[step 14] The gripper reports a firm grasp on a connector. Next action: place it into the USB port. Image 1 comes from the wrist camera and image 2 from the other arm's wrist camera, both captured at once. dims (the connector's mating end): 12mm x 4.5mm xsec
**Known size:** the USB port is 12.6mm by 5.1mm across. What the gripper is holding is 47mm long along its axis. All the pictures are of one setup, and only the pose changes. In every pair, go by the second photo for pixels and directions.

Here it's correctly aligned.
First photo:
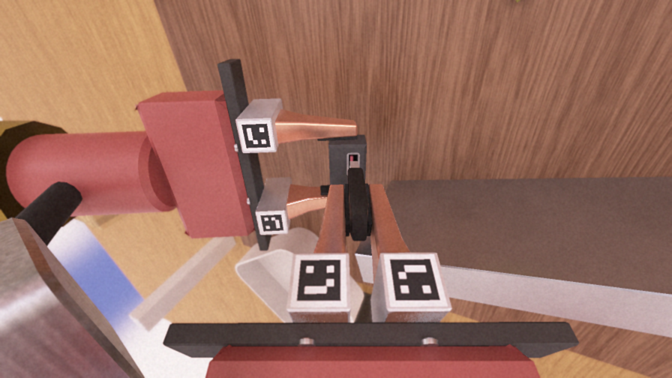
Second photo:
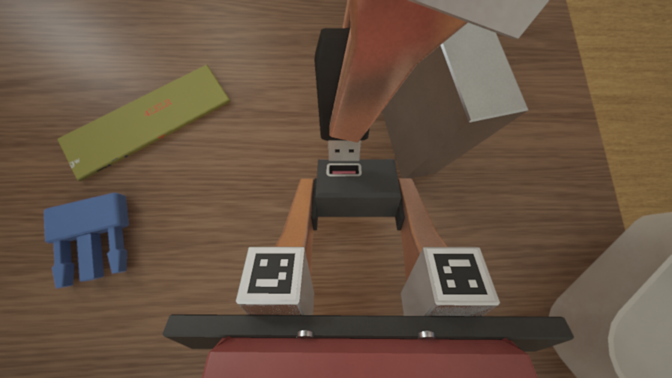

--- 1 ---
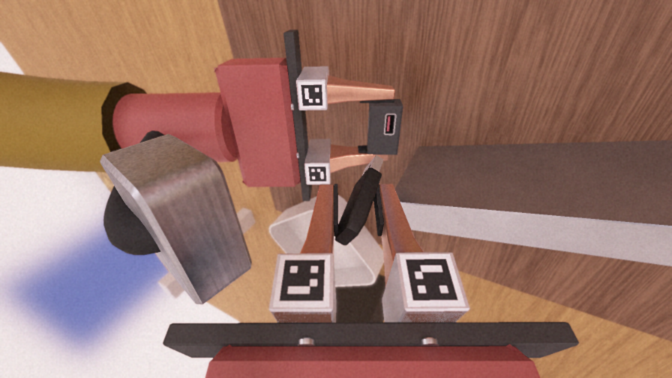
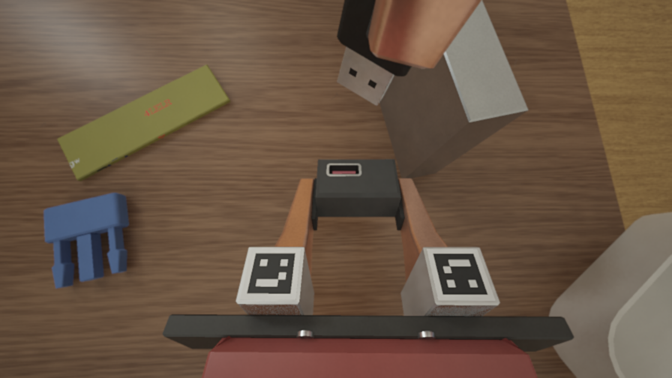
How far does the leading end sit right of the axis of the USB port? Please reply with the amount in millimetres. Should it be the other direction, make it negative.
4.3
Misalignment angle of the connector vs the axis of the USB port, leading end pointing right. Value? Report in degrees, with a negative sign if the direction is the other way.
-12
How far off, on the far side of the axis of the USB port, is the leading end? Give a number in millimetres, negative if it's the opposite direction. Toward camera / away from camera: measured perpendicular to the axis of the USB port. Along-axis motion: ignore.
-11.5
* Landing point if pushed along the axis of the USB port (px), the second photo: (353, 192)
